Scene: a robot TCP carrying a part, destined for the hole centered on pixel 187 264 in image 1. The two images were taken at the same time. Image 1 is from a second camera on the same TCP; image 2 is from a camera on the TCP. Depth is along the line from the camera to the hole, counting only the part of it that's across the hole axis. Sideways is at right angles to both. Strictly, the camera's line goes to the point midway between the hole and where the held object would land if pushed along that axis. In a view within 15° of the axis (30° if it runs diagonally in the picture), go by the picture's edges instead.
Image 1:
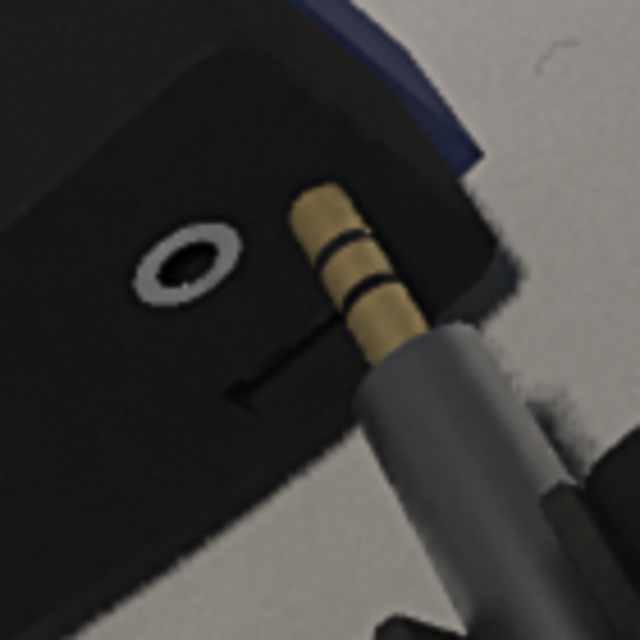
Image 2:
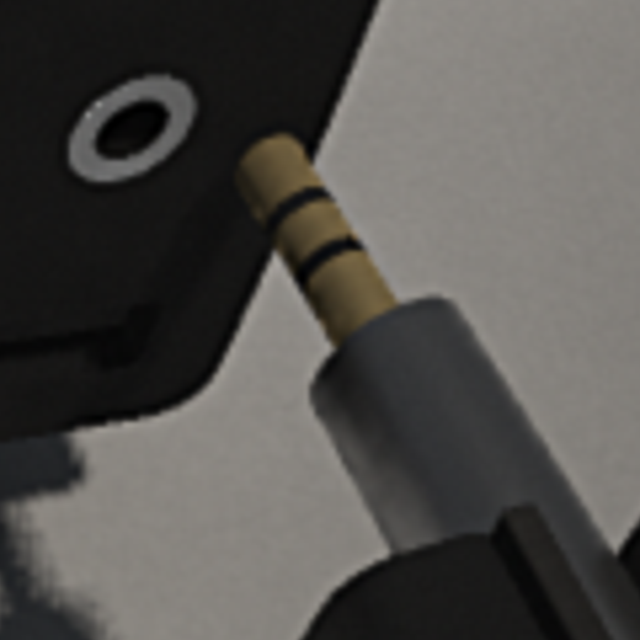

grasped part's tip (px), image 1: [313, 202]
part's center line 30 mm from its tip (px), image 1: [550, 610]
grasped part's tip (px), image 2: [262, 156]
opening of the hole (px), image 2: [131, 129]
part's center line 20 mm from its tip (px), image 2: [443, 455]
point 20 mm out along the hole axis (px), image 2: [304, 440]
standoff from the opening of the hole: 0.0011 m
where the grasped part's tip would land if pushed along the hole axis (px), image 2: [253, 142]
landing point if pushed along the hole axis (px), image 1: [305, 190]
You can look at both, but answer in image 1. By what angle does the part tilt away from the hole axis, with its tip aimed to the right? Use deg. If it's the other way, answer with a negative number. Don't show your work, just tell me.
0
